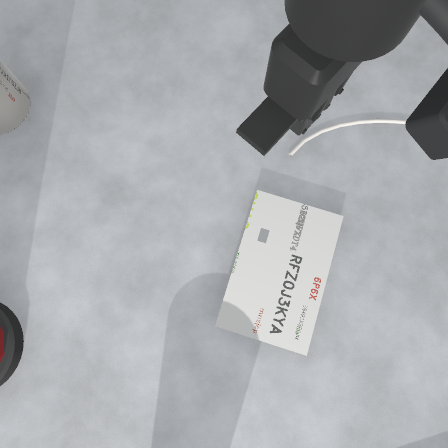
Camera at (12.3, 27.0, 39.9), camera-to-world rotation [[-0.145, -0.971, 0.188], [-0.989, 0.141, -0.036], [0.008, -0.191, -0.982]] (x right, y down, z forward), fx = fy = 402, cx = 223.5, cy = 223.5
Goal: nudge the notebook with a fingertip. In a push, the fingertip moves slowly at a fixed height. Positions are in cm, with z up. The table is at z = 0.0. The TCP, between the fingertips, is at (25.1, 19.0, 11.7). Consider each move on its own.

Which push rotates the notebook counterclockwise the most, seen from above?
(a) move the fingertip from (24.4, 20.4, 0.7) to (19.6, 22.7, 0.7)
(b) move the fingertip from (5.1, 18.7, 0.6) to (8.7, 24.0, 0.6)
(a)

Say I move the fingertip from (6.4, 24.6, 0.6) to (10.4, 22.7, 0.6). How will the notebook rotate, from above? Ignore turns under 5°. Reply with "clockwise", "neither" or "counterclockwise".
neither

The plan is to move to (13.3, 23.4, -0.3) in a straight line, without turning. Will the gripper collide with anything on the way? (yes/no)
yes

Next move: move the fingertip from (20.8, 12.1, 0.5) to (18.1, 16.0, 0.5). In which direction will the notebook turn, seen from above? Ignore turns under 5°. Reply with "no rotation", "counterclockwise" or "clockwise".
no rotation

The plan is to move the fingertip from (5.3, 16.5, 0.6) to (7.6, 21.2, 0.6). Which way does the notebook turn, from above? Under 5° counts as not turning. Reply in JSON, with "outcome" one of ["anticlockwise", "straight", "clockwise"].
{"outcome": "clockwise"}

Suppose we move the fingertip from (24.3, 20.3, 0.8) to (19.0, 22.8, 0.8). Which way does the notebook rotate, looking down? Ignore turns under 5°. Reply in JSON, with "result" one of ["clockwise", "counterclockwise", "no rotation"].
{"result": "counterclockwise"}

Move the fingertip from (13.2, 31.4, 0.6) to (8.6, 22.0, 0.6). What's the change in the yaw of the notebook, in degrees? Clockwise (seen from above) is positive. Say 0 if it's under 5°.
-39

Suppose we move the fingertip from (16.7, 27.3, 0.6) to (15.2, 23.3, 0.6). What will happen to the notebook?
It slides along with almost no turn.
